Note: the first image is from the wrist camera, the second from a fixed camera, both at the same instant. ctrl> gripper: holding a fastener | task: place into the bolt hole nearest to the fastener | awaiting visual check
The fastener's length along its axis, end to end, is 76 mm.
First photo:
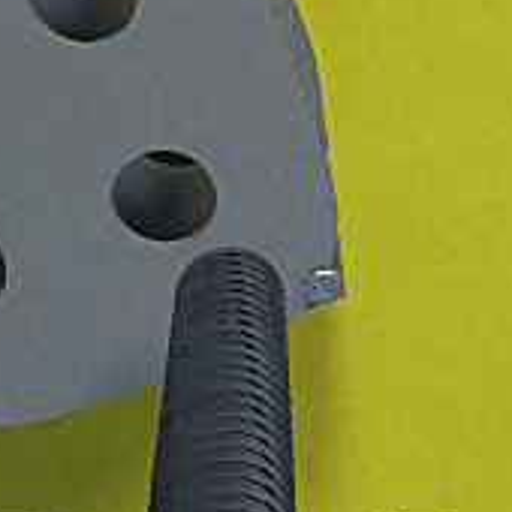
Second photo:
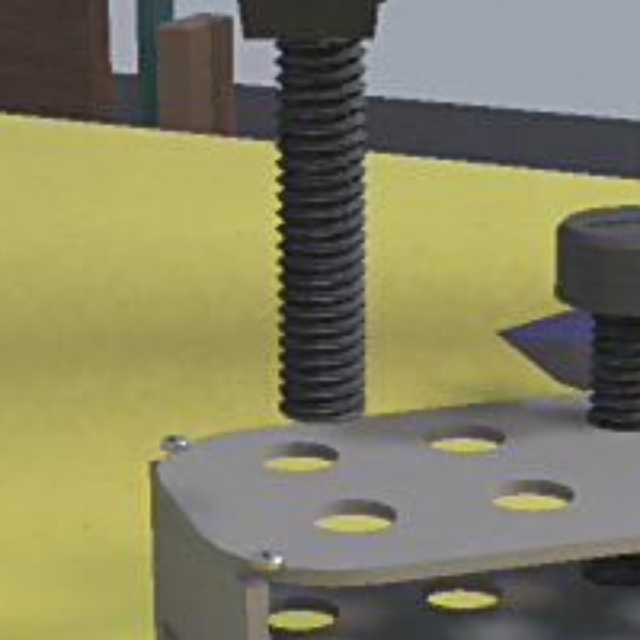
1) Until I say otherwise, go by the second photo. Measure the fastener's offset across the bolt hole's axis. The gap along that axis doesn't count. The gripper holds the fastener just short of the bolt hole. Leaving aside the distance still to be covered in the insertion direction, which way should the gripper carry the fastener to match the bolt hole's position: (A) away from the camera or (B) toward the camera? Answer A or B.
A
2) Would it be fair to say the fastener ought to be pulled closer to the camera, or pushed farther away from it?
pushed
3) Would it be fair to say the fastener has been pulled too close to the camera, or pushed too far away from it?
pulled
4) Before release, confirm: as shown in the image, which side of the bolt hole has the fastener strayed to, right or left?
Left
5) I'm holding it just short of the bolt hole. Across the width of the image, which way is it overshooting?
To the left.
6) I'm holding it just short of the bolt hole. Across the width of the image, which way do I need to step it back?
To the right.
